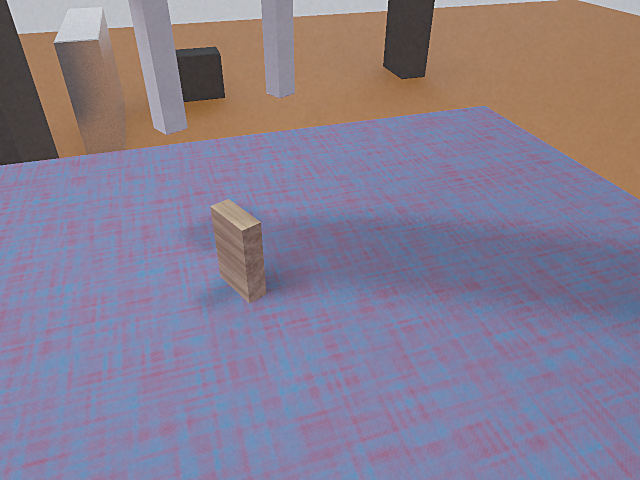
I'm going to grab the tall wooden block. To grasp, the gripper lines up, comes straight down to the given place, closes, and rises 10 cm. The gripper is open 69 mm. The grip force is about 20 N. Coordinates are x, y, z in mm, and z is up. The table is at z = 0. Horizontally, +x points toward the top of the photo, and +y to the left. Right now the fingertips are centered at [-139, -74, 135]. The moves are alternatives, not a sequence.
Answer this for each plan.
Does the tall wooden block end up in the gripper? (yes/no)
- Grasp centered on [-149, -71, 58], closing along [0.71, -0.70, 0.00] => yes
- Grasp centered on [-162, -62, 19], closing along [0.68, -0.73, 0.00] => yes
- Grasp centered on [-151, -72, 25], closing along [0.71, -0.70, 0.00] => yes
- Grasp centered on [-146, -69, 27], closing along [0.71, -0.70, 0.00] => yes
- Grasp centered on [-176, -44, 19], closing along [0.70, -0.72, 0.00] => no
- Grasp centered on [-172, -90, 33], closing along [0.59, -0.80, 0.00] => no
